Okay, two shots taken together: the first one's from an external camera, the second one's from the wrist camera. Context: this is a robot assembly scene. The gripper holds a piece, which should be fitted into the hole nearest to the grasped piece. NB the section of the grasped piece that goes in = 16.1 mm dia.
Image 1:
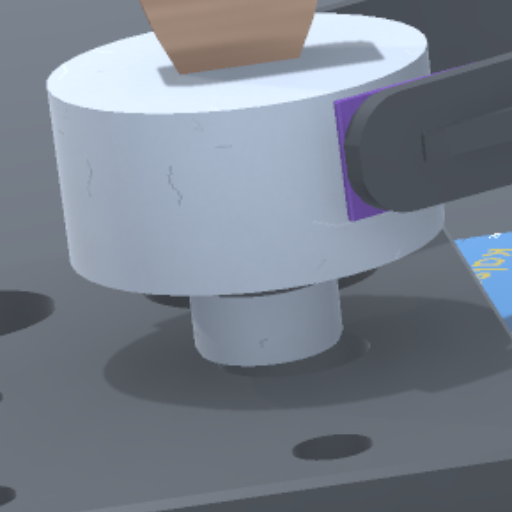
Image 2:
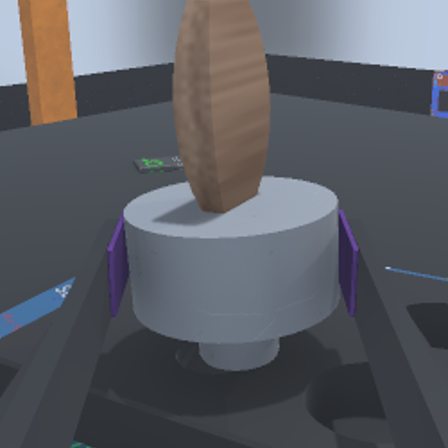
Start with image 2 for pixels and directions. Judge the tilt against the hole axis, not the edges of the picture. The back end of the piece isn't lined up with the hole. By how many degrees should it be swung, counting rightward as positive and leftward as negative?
+2°
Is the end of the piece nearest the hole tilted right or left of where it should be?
right
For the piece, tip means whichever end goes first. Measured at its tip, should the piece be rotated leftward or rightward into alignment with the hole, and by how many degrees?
Leftward, 2°
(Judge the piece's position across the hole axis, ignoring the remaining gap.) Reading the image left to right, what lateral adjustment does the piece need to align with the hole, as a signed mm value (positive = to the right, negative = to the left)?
-5 mm
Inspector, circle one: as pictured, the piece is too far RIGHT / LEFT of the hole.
Right
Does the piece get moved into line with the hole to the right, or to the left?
left
